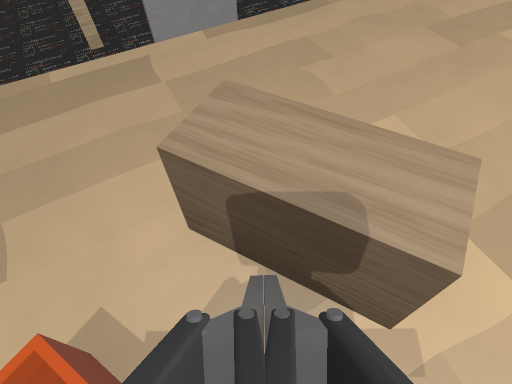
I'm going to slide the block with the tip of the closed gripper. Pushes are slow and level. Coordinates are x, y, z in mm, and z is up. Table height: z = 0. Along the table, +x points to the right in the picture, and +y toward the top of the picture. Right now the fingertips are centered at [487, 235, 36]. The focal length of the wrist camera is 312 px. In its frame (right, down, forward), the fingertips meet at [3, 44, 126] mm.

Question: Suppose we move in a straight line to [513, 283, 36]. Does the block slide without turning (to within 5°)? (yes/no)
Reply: no
